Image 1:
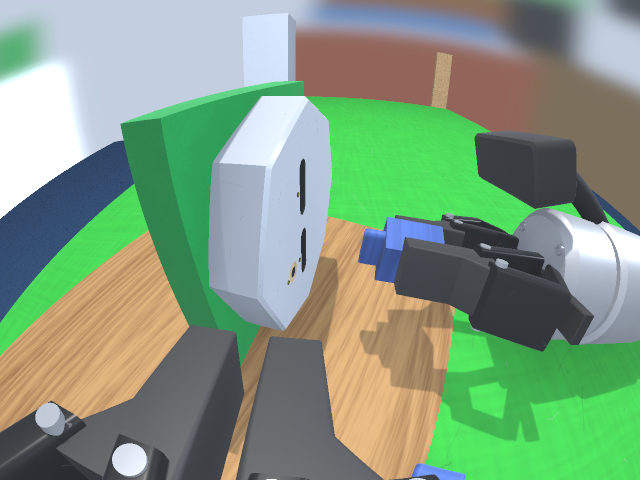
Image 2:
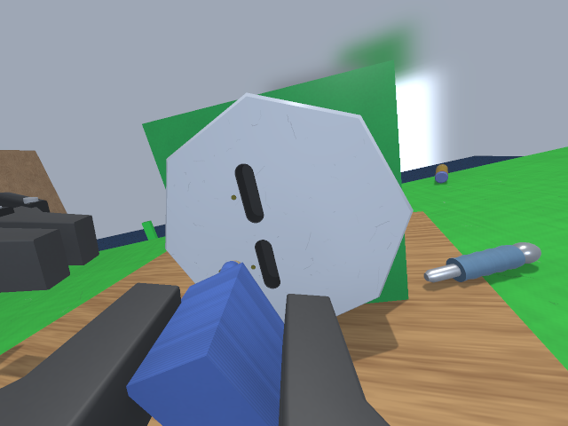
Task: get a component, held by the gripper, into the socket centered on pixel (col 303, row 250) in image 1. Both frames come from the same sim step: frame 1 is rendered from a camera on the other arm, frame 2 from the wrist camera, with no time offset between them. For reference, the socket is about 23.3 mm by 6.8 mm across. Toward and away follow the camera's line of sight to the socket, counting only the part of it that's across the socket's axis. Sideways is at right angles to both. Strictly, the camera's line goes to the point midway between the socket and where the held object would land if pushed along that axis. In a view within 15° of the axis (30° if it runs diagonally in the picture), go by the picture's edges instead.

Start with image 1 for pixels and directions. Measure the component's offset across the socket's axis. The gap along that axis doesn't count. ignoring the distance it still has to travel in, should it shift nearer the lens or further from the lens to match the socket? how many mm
further from the lens, 4.8 mm
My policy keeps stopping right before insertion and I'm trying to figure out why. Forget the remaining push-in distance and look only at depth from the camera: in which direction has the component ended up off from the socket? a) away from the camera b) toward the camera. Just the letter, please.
b
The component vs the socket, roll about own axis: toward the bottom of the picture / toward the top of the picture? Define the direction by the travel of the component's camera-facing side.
Down
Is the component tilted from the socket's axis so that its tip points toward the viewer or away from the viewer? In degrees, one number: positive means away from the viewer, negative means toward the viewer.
-5
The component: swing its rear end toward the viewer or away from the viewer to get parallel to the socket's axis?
Toward
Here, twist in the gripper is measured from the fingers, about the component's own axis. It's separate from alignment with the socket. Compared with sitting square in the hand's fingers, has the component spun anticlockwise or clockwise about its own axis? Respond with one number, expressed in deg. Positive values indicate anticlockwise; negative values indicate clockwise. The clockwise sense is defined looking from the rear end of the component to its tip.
32
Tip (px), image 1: (361, 246)
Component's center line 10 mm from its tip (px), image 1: (384, 250)
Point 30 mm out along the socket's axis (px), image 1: (369, 262)
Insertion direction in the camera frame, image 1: [-0.97, -0.16, 0.19]
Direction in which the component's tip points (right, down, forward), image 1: [-0.98, -0.16, 0.10]
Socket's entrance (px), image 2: (267, 265)
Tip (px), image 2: (246, 287)
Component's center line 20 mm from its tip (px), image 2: (228, 346)
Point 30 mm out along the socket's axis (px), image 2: (249, 318)
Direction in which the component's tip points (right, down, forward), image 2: [0.02, -0.34, 0.94]
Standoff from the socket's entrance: 25.7 mm
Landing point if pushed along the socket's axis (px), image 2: (263, 248)
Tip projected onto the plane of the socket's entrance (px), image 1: (303, 236)
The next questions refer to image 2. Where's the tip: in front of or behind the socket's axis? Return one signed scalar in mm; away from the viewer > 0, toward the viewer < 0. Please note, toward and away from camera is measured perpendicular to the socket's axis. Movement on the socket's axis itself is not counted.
-6.5
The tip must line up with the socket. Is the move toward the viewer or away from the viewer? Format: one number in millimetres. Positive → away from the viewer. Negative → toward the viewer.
6.5
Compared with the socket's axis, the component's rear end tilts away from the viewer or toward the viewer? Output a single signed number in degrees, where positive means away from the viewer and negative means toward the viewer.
1
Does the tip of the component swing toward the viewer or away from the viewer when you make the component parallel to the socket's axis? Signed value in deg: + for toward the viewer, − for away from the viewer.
-1
